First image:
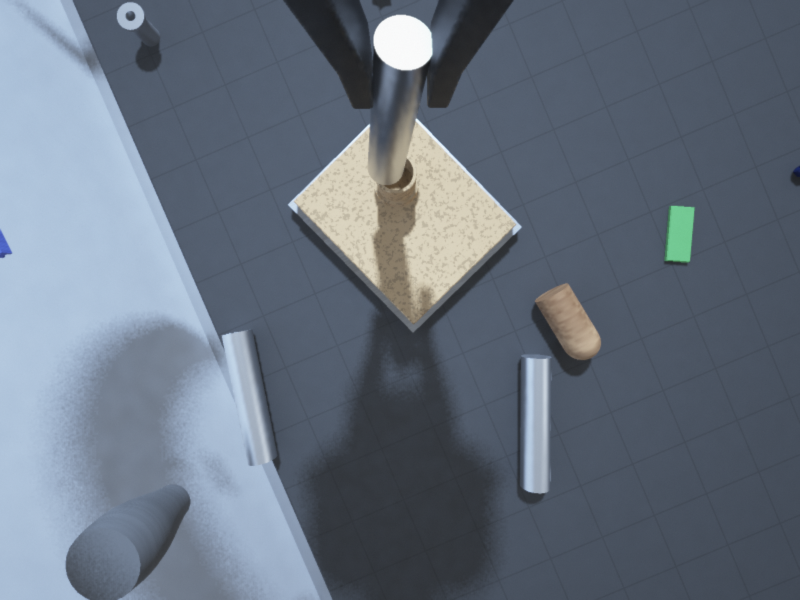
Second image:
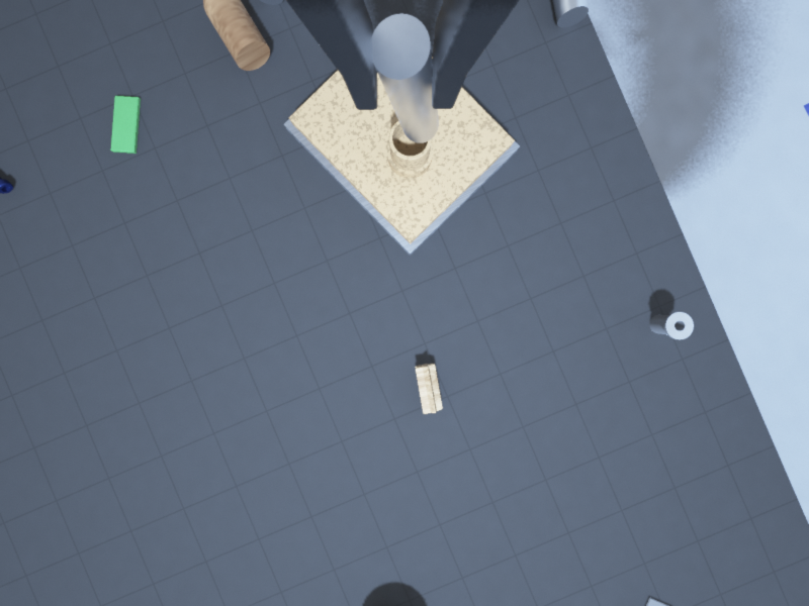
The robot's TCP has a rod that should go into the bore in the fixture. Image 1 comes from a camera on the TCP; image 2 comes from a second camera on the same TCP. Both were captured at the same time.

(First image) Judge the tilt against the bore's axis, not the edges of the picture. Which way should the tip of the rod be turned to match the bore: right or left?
Right
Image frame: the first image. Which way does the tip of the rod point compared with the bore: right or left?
Left
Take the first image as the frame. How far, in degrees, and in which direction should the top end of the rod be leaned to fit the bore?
7° to the left
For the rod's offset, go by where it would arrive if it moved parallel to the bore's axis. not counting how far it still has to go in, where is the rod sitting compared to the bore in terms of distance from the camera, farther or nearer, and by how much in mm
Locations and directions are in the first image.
nearer, 1.4 mm
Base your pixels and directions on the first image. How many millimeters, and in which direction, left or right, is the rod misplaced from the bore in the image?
5.4 mm, left
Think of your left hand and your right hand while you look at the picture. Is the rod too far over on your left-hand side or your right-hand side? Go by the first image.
It's too far over on the left-hand side.
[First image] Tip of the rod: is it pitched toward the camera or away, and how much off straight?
Toward, 8°
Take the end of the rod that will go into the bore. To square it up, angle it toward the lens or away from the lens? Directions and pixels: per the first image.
Away from the lens
